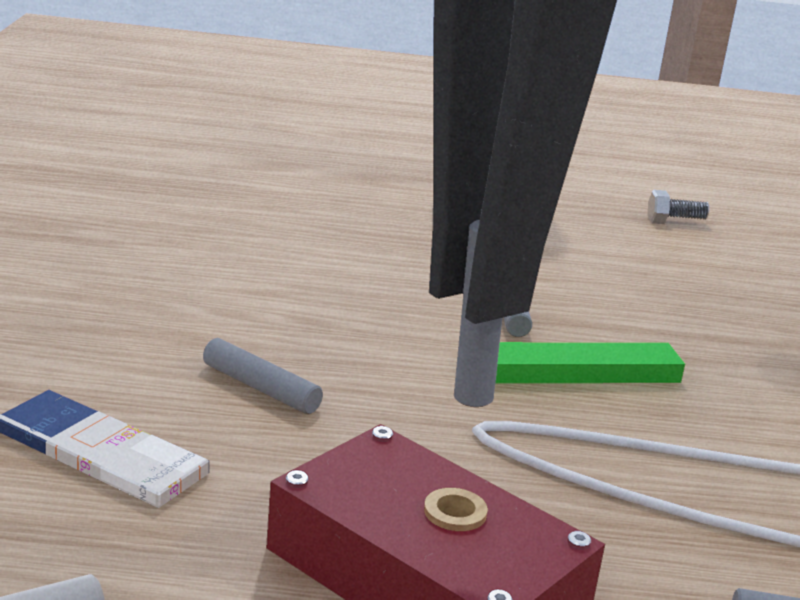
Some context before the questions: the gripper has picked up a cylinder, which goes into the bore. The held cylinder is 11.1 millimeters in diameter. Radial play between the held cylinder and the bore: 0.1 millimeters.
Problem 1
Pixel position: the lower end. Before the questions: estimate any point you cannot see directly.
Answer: (473, 398)
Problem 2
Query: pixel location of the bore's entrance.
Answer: (456, 505)
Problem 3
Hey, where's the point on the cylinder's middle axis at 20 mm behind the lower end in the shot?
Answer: (480, 333)
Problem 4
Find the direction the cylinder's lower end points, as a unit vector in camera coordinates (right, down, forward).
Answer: [-0.07, 0.92, 0.40]
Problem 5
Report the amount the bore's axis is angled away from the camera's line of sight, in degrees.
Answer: 56°
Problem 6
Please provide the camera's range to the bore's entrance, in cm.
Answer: 36.5 cm
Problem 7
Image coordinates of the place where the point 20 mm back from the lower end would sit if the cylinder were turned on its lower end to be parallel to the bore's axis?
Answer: (482, 334)
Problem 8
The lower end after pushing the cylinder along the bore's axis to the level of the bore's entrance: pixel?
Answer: (458, 505)
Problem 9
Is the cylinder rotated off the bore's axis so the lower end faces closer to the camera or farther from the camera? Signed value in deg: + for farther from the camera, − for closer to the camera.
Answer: -2
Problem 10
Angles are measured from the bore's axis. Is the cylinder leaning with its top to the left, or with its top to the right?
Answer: Top to the left
